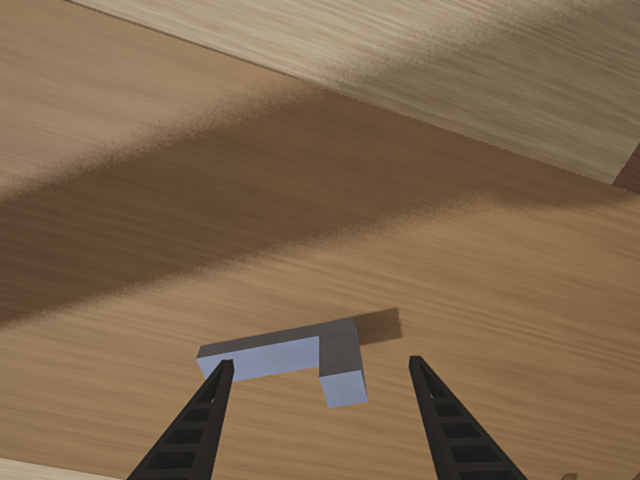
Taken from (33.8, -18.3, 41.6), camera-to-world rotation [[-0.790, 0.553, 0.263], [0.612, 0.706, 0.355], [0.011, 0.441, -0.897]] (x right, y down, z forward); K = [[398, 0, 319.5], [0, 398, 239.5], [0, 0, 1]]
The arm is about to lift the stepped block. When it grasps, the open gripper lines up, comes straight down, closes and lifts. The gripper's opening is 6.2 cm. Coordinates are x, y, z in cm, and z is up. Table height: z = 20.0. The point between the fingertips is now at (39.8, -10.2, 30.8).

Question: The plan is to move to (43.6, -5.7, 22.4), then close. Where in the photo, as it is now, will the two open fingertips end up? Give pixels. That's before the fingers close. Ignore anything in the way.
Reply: (265, 338) and (367, 336)

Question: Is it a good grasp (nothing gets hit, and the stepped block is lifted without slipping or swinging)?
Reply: No

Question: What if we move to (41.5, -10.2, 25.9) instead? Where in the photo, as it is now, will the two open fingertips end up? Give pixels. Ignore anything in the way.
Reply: (227, 306) and (357, 303)

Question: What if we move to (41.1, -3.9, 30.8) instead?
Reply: (315, 468) and (463, 465)

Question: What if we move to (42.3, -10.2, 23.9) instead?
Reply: (223, 291) and (341, 288)

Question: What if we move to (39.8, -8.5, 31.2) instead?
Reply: (263, 399) and (435, 395)

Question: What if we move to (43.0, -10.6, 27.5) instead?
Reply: (189, 340) and (328, 337)

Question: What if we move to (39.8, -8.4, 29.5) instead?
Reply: (270, 368) and (425, 364)

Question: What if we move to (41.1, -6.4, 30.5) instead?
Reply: (278, 429) and (431, 425)
